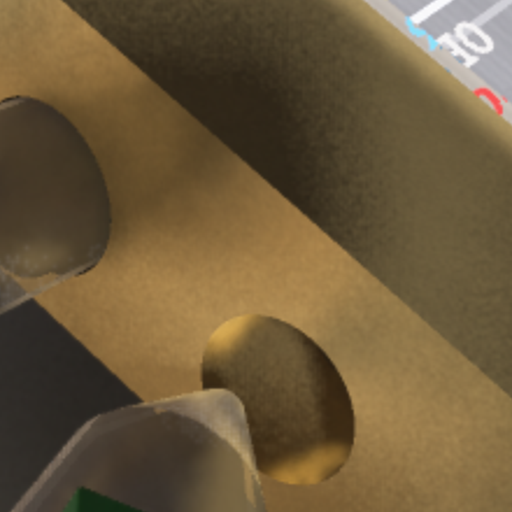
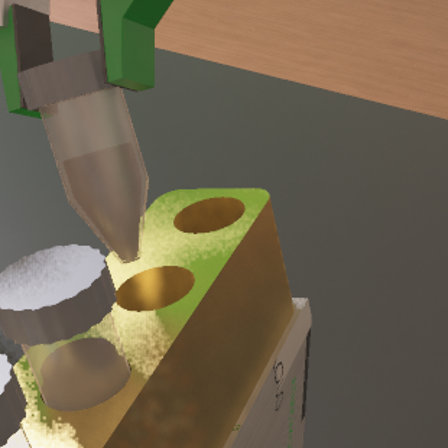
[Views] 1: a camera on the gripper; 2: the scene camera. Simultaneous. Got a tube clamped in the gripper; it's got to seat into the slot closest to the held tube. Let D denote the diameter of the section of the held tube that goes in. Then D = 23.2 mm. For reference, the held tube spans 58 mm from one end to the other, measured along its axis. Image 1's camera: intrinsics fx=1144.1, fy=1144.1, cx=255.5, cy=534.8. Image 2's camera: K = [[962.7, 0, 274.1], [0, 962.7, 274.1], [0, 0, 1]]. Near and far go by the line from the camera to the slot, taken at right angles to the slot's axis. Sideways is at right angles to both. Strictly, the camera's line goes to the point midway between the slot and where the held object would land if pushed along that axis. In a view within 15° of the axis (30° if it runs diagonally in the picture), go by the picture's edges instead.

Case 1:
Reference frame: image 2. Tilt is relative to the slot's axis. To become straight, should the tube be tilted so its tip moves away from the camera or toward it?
It should be tilted so its tip moves away from the camera.
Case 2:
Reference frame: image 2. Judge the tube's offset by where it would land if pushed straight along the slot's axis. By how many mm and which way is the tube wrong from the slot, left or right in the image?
4.3 mm left
